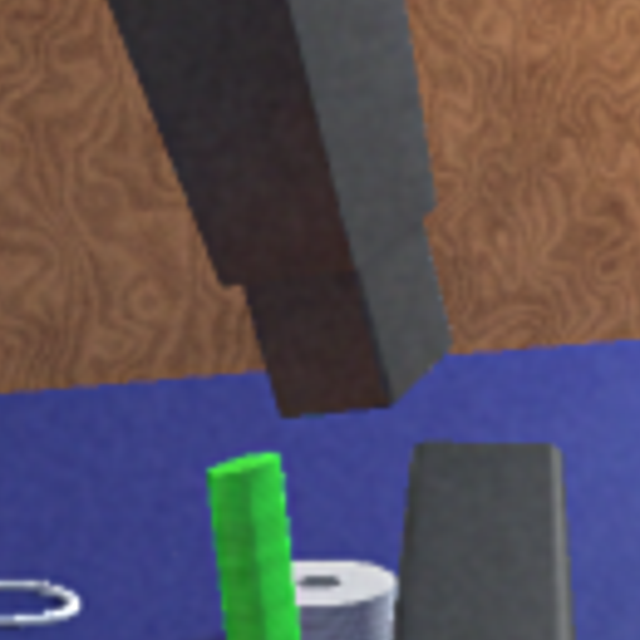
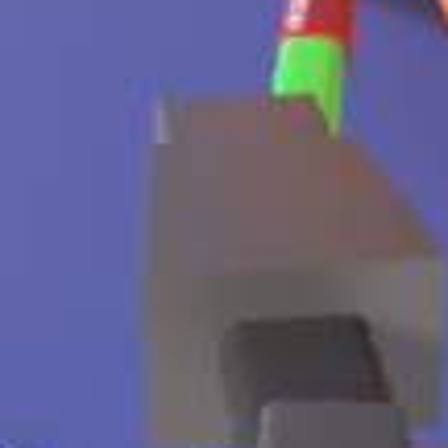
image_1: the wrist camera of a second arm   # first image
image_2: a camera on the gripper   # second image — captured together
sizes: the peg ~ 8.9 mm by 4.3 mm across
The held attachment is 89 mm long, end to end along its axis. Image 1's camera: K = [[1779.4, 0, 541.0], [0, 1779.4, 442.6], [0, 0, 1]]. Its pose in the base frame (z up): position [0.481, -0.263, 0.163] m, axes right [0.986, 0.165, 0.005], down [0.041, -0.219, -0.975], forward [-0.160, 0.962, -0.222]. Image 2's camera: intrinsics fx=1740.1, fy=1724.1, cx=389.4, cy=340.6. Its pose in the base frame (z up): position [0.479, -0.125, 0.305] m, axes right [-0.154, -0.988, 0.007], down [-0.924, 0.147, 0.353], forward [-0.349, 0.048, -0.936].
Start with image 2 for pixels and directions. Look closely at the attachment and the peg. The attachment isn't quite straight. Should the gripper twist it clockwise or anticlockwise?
clockwise
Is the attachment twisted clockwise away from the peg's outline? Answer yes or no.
No
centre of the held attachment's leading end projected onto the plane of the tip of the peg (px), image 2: (242, 125)
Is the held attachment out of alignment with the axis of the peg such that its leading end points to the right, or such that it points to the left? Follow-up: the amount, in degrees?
left, 12°
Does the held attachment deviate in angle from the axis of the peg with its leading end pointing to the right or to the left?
left
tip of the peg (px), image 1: (243, 463)
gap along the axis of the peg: 7 mm
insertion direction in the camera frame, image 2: [0.00, -0.44, 0.90]
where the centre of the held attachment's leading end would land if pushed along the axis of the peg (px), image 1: (376, 451)
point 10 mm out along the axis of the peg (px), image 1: (231, 358)
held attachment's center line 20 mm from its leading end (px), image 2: (261, 234)
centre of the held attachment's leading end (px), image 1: (369, 382)
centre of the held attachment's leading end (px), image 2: (237, 146)
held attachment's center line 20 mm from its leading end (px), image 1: (314, 175)
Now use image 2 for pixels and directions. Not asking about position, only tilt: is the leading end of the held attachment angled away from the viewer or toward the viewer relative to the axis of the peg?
toward
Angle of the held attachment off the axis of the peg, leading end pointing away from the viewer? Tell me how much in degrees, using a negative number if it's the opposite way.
-2
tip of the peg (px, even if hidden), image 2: (287, 227)
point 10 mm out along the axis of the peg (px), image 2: (282, 264)
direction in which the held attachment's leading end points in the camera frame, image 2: [-0.19, -0.50, 0.84]
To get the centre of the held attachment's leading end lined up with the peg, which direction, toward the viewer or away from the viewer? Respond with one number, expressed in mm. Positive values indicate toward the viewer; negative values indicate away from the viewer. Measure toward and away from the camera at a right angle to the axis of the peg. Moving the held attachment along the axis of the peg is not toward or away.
-11
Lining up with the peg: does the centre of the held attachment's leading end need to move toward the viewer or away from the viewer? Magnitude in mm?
away, 11 mm
